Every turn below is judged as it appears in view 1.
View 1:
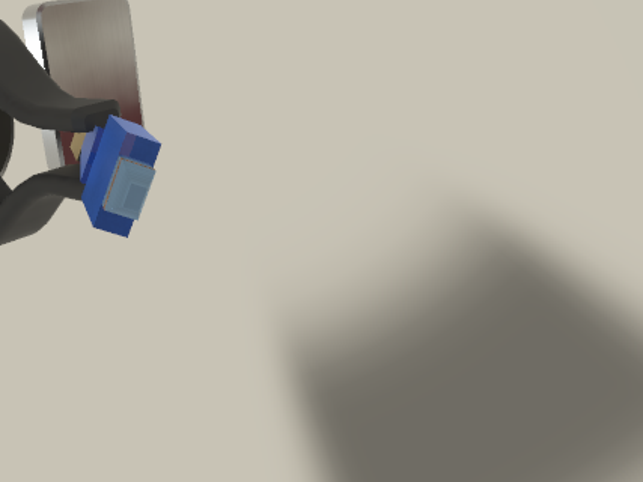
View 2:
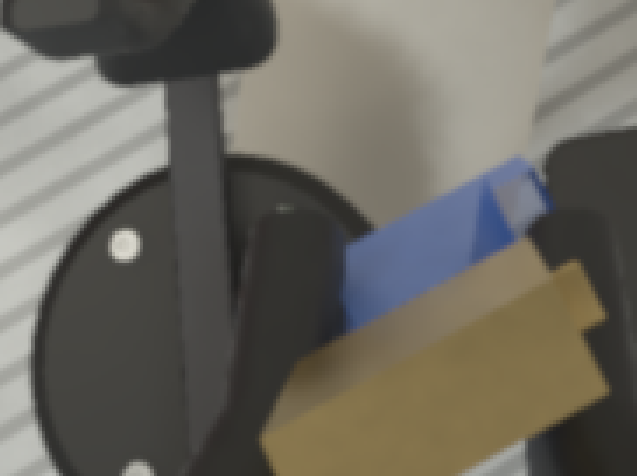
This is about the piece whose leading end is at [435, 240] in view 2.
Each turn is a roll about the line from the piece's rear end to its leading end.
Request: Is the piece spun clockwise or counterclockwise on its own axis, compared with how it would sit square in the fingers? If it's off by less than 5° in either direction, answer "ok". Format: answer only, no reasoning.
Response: clockwise
